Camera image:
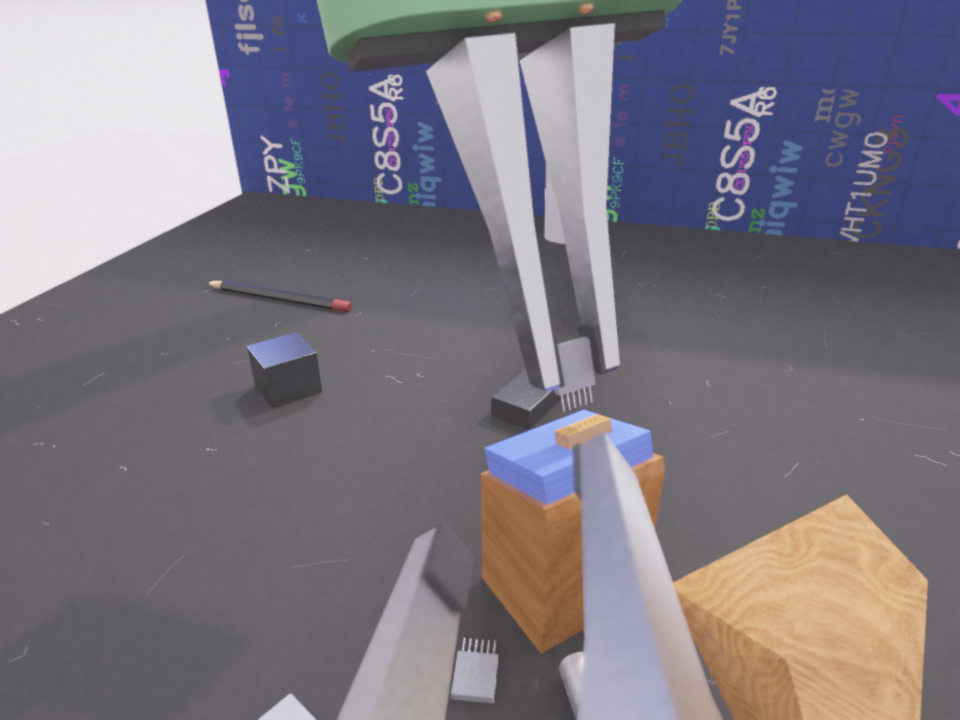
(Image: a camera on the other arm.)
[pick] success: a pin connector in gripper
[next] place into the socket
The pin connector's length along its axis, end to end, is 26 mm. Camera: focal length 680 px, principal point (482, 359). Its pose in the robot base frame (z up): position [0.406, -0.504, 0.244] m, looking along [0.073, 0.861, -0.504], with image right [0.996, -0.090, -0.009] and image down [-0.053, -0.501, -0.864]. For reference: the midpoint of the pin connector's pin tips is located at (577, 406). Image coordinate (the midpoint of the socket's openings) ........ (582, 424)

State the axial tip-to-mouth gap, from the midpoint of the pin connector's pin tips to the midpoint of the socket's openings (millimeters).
7.8

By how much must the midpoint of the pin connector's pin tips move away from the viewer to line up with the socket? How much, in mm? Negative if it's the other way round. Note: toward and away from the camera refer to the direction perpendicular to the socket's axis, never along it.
0.4

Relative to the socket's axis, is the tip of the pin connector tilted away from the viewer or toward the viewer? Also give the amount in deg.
0 degrees

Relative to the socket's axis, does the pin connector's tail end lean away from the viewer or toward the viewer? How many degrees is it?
0 degrees

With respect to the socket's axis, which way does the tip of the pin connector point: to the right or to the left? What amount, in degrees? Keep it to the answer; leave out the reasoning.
0 degrees

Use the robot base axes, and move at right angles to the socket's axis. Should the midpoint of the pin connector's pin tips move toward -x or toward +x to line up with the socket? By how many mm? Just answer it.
0.8 mm +x

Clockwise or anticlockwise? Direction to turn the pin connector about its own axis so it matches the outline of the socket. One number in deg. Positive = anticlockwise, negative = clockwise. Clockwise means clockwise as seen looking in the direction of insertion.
6

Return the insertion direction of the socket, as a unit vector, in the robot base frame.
[0.14, -0.28, -0.95]

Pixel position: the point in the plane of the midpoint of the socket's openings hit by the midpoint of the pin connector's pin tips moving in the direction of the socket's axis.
(580, 425)

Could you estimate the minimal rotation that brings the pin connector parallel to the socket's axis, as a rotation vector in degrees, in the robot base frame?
[0, 0, 0]

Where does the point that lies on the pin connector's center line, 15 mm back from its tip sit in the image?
(572, 370)

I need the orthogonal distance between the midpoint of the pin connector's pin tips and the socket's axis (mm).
0.9
